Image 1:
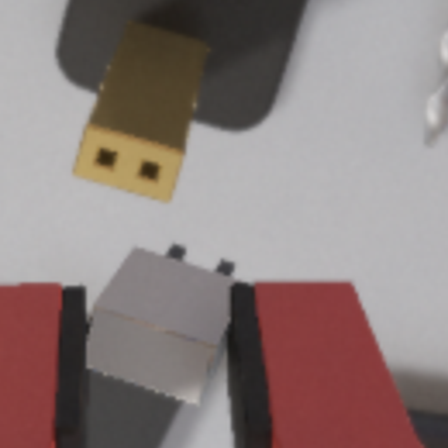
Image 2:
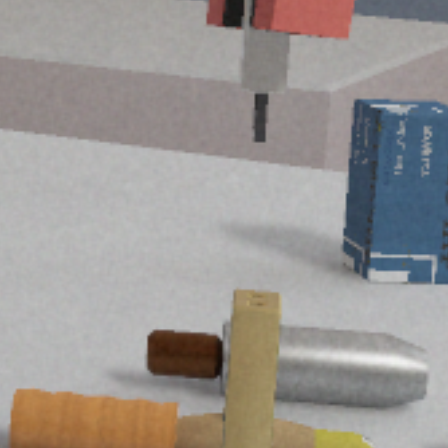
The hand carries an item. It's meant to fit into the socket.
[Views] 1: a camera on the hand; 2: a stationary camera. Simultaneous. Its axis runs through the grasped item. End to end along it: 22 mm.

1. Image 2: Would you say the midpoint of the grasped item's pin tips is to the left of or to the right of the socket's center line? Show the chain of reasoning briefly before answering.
Tip at (258, 135), socket at (257, 298)
Gap along the axis ≈ 21.8 mm
Pushed straight in, it lands at (248, 283)
Its miss has a component of 10.5 px to the left
Scale that way ≈ 7.25 px/mm
Offset = 10.5 / 7.25 = 1.4 mm
Answer: Left

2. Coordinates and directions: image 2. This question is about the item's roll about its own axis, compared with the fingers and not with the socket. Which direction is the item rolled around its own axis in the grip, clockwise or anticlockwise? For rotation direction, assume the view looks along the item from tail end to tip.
Clockwise

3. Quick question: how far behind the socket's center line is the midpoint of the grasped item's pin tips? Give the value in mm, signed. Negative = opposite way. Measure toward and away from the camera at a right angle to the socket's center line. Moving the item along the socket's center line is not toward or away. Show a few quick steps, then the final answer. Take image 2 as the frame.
Image 2: tip at (258, 135), socket at (257, 298)
Image 1: tip at (202, 259), socket at (127, 165)
Let g be the gap along the axis, d the offset away from image 2's camera, and s the offset to the right in image 2
s ≈ -1.4 mm
In image 2 it looks 23.4 mm out along the axis: 0.98 g + 0.22 d = 23.4
In image 1 it looks 9.8 mm across the axis (right is positive): 1.0 d + 0.02 s = 9.8
Solving: g = 21.7 mm, d = 9.8 mm
Answer: 9.8

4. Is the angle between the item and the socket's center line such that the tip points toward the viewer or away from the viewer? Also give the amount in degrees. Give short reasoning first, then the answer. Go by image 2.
If it were straight, the item would be seen about 81° from end-on
It's seen about 72° from end-on
Its tail end leans 81 - 72 = 9° toward the viewer, so its tip points away from the viewer
Answer: Away, 9 deg
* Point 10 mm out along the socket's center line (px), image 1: (117, 199)
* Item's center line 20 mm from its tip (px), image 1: (153, 344)
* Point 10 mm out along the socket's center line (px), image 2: (262, 229)
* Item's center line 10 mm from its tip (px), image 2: (263, 68)
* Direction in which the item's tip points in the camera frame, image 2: [0.01, 0.95, 0.30]
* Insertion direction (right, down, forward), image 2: [-0.03, 0.99, 0.15]
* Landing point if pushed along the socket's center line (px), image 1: (215, 178)

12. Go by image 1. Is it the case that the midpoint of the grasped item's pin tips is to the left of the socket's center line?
No

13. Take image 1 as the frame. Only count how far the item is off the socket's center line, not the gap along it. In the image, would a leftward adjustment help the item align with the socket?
Yes
